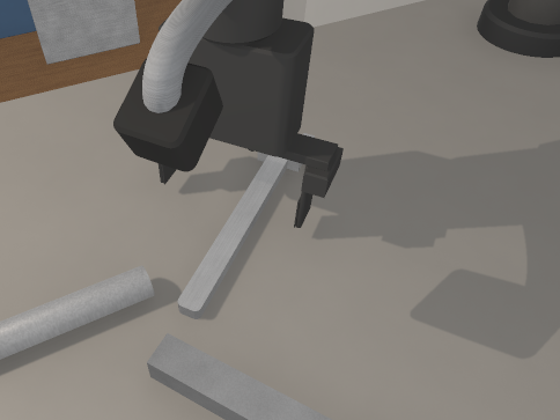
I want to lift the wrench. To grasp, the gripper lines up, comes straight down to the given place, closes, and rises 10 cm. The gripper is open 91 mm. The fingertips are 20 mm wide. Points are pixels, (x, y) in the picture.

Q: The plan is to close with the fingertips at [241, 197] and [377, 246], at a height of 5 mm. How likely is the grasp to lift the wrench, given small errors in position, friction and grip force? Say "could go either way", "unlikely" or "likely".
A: could go either way
